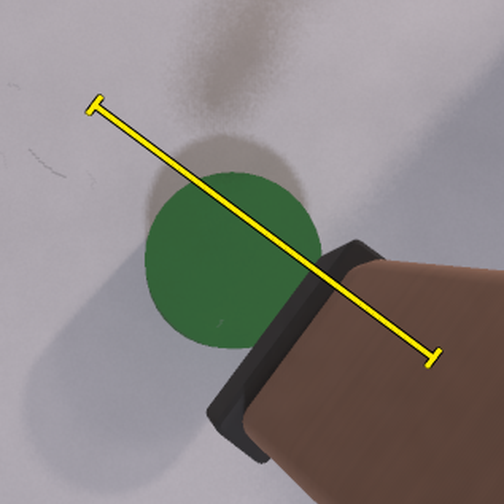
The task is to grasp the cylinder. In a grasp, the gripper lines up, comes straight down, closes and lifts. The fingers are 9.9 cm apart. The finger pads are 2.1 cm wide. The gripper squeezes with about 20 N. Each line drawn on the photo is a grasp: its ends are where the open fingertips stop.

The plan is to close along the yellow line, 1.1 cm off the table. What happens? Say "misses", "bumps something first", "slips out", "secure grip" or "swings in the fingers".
secure grip
